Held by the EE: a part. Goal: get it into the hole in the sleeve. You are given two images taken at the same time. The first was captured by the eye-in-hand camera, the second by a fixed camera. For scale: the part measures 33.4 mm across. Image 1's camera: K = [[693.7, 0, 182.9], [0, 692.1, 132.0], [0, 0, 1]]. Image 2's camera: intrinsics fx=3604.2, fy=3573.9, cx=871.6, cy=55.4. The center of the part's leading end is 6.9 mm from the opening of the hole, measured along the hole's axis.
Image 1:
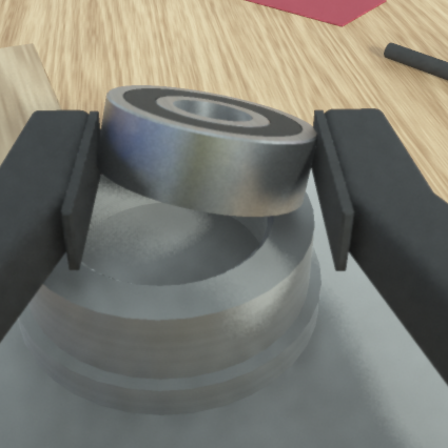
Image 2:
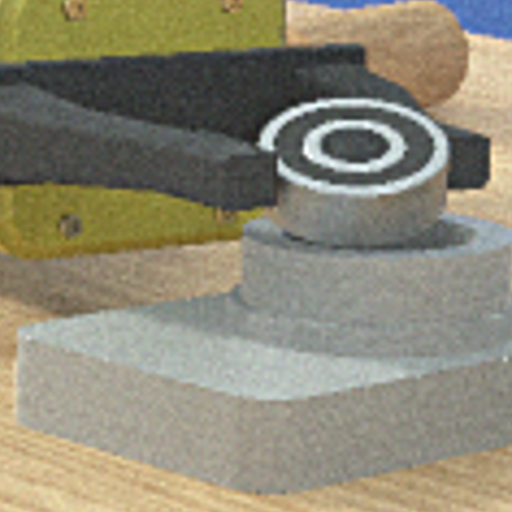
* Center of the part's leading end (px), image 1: (199, 176)
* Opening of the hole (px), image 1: (165, 210)
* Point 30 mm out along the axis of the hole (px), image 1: (158, 42)
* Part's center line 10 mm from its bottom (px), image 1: (211, 116)
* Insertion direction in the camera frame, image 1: [0.02, 0.86, 0.52]
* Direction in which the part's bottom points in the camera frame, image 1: [-0.18, 0.96, 0.22]
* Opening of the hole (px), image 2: (379, 232)
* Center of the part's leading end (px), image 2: (352, 197)
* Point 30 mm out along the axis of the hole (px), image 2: (384, 68)
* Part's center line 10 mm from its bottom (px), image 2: (354, 149)
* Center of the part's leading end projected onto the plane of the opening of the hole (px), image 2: (351, 234)
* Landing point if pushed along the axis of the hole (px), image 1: (200, 210)
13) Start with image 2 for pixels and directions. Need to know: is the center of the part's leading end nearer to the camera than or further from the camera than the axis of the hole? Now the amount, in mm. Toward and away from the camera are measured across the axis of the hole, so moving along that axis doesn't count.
3 mm nearer
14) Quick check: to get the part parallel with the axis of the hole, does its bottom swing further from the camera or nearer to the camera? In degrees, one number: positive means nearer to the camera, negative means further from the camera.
21
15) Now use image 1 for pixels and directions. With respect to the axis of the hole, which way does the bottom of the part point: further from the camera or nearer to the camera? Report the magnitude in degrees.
18° nearer
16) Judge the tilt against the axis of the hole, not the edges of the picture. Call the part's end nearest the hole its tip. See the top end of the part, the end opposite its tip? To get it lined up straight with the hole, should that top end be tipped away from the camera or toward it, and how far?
Toward the camera, 18 degrees.
